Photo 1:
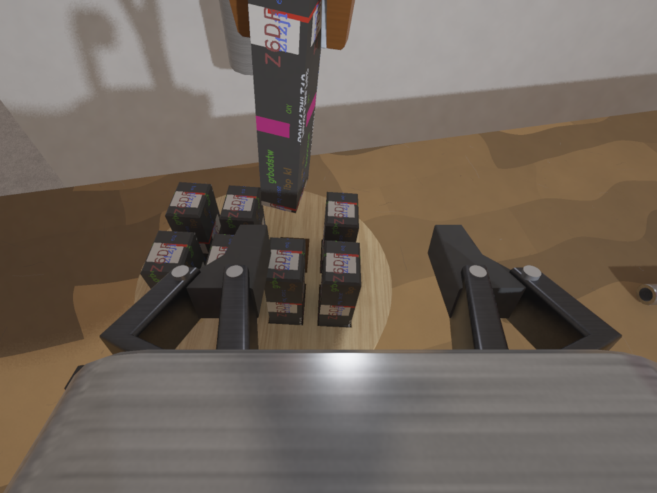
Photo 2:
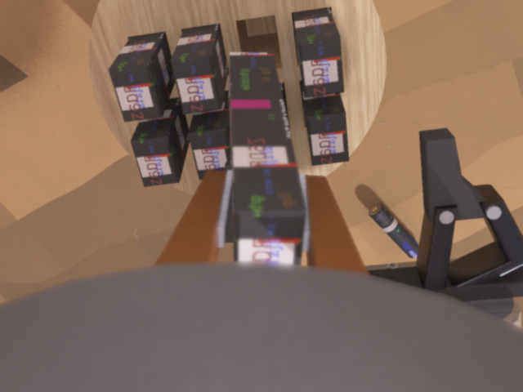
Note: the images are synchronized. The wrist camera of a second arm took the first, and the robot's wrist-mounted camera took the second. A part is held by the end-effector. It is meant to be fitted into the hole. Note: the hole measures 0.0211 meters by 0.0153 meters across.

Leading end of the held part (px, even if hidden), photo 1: (285, 192)
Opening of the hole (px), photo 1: (293, 254)
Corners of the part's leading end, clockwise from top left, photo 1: (277, 174), (305, 181), (294, 212), (264, 205)
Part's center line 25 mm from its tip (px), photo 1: (286, 143)
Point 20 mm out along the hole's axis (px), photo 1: (292, 228)
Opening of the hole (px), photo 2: (259, 44)
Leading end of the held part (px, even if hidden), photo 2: (250, 80)
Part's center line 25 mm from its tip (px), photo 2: (254, 115)
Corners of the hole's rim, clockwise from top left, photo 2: (235, 20), (275, 14), (282, 68), (244, 73)
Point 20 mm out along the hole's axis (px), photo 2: (259, 61)
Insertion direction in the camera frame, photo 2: [0.01, -0.53, 0.85]
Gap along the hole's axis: 41.1 mm
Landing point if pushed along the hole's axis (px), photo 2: (252, 42)
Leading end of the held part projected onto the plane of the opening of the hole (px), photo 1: (288, 251)
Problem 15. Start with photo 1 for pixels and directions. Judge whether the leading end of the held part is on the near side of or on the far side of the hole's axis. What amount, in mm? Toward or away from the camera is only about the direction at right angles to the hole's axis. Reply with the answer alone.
1.5 mm to the far side
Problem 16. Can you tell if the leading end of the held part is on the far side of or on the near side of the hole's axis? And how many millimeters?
1.5 mm to the far side
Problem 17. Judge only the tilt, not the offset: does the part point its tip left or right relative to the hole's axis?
Left
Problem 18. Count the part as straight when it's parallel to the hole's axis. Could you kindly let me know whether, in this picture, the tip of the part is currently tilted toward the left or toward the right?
The tip is tilted toward the left.
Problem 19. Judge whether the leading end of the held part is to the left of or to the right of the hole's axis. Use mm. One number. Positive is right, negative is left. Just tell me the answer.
-2.3
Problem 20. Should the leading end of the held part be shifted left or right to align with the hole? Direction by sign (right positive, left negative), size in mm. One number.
2.3
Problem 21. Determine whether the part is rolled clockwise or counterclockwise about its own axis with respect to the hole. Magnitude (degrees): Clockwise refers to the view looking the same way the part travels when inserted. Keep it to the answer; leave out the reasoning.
10° clockwise
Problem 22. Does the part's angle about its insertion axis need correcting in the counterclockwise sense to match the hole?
Yes.
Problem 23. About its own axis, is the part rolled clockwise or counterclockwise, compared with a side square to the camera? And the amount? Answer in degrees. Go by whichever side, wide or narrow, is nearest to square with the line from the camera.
15° clockwise
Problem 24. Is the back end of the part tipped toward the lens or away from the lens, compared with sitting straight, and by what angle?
Toward the lens, 3°
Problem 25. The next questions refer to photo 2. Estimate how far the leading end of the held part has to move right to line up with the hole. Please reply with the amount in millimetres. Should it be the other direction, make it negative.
2.7
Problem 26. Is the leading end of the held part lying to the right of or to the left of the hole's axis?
Left
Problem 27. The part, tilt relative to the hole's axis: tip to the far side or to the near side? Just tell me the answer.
Near side
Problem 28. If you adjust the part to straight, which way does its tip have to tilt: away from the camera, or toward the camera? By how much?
Away from the camera, 2 degrees
